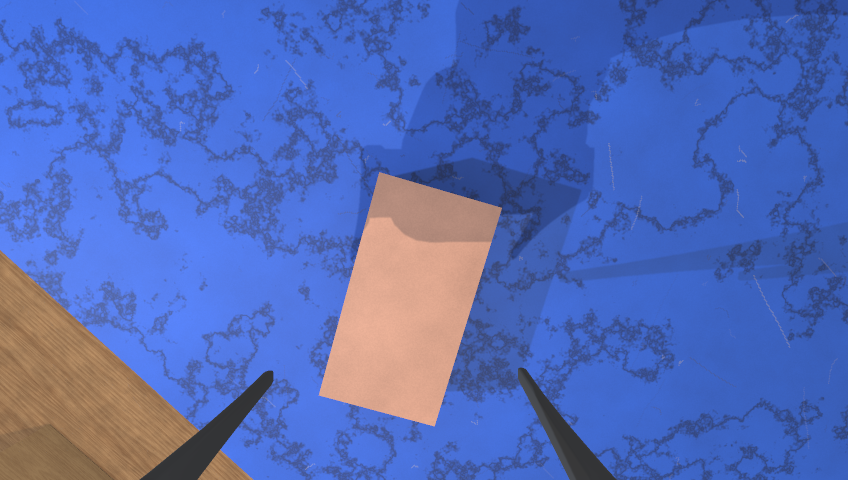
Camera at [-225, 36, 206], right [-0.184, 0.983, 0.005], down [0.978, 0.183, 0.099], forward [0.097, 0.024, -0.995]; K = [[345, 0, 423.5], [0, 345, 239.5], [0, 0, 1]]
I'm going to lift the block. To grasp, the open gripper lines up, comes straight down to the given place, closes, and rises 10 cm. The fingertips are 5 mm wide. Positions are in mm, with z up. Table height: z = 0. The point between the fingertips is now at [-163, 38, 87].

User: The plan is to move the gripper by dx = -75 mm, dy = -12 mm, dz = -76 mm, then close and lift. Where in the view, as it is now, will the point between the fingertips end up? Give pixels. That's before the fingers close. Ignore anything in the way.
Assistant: [408, 178]

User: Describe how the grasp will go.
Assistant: A finger catches its edge, and pushes it aside.

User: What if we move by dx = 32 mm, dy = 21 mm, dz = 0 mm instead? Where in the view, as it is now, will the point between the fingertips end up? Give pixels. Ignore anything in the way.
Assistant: [435, 465]

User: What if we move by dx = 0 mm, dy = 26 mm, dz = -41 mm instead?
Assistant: [455, 342]

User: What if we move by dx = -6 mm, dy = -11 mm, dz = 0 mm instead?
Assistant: [367, 352]

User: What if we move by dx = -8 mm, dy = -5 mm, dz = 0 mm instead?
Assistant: [386, 350]
